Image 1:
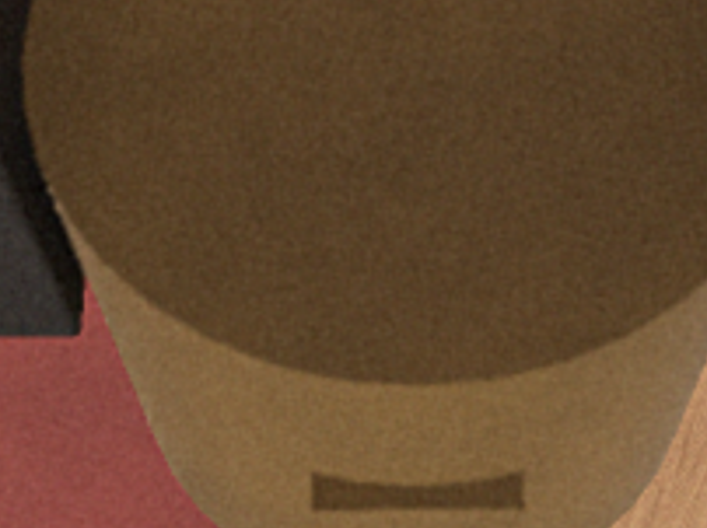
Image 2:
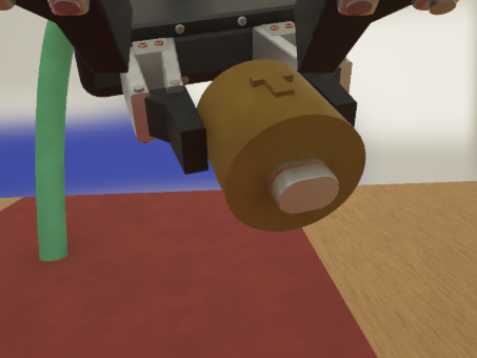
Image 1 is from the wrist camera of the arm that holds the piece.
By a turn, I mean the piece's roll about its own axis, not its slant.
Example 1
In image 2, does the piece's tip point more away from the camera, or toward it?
Toward

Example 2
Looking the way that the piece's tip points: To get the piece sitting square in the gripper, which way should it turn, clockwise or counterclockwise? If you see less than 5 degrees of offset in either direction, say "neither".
neither

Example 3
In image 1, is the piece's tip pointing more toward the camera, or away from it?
Away

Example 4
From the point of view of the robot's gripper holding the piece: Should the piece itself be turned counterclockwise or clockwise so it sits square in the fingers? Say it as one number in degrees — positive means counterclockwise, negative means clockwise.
0
